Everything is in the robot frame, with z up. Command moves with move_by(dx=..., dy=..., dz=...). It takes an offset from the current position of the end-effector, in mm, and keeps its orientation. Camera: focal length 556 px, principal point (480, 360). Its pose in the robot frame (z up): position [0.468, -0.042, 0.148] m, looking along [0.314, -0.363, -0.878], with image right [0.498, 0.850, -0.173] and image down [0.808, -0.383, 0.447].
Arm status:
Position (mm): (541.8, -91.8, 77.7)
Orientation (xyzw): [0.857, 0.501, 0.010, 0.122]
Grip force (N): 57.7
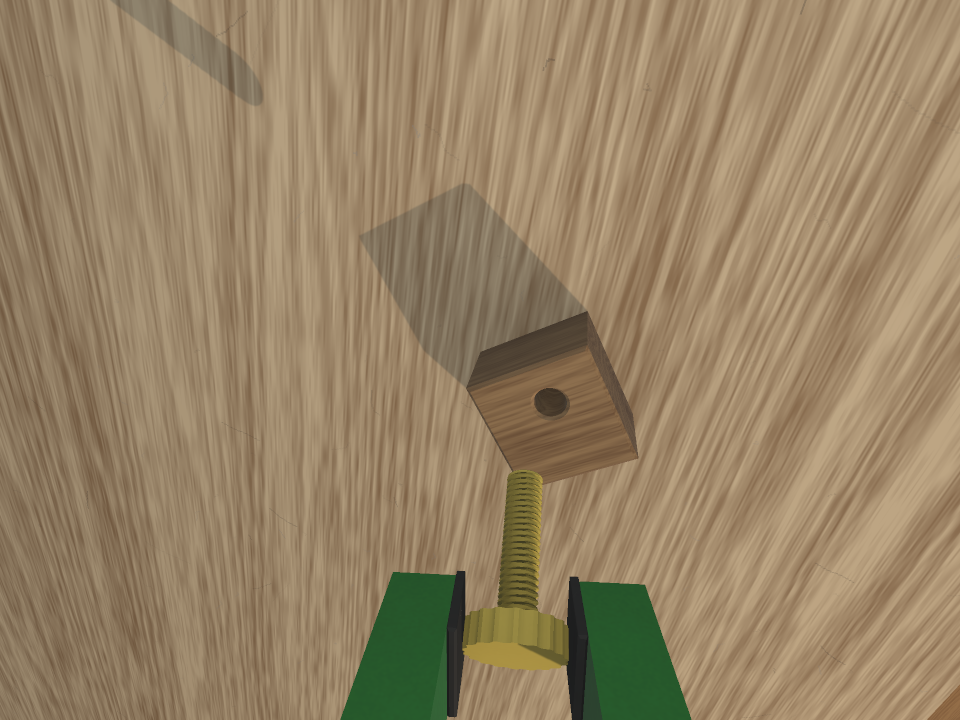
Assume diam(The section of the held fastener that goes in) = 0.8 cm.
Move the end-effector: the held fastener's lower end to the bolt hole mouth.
move_by(dx=-0.7, dy=4.6, dz=-27.4)
